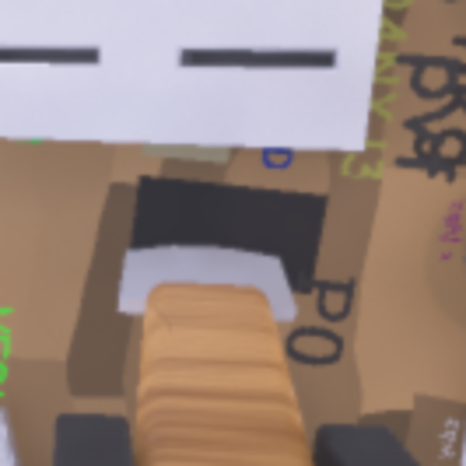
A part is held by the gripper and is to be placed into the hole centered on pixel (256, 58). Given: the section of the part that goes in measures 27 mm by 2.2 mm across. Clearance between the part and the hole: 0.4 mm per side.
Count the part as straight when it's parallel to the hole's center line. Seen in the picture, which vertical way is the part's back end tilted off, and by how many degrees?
Down, 5.7°
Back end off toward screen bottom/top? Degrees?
Toward screen bottom, 5.7°
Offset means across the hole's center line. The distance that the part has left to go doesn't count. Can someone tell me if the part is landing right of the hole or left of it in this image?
It's landing left of it.
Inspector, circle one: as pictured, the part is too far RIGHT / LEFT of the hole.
Left
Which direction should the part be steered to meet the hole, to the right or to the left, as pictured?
It should be steered to the right.
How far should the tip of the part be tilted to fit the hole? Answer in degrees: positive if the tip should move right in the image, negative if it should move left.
+6.9°
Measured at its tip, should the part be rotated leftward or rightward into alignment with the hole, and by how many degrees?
Rightward, 6.9°
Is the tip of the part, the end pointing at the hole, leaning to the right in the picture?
No
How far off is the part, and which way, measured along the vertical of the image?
34.1 mm toward the bottom
